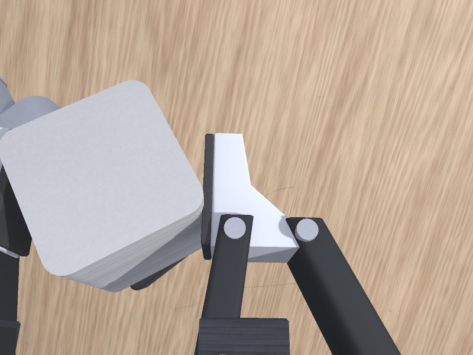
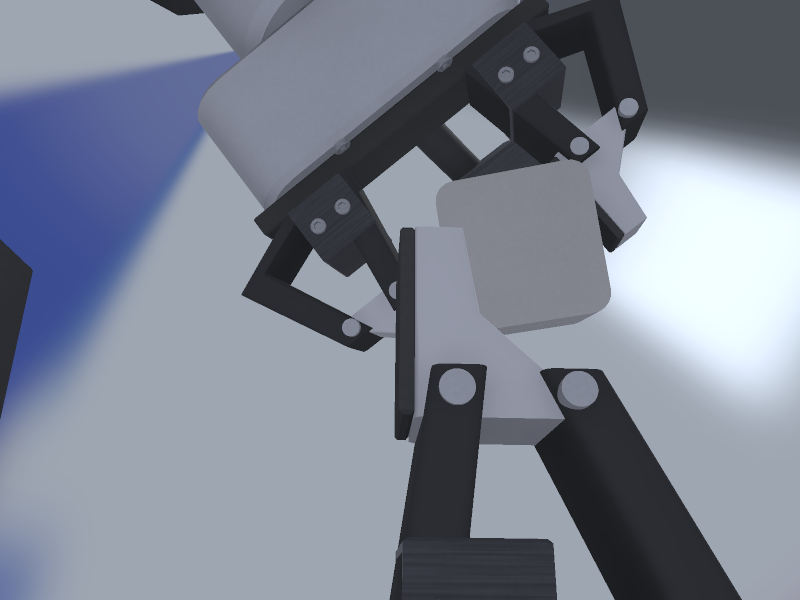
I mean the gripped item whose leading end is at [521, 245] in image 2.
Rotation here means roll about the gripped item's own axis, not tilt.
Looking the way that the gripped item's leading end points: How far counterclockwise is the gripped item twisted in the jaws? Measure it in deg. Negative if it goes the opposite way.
+29
